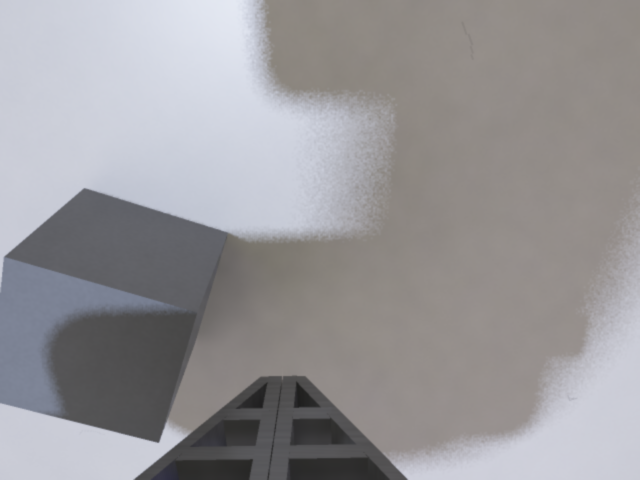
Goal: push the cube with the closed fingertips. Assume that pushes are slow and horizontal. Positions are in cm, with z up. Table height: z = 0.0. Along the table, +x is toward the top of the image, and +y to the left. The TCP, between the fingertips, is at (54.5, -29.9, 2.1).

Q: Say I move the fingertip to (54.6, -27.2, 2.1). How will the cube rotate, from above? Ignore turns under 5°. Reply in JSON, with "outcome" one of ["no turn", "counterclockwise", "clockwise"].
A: {"outcome": "clockwise"}
